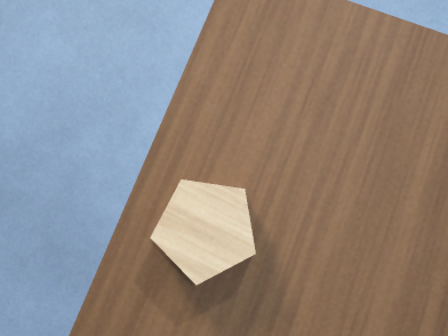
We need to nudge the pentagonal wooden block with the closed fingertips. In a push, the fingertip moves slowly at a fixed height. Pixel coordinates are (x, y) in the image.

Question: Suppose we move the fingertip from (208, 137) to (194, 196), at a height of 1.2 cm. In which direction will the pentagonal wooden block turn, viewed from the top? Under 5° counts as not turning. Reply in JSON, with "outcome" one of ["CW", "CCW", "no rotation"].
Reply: {"outcome": "CCW"}
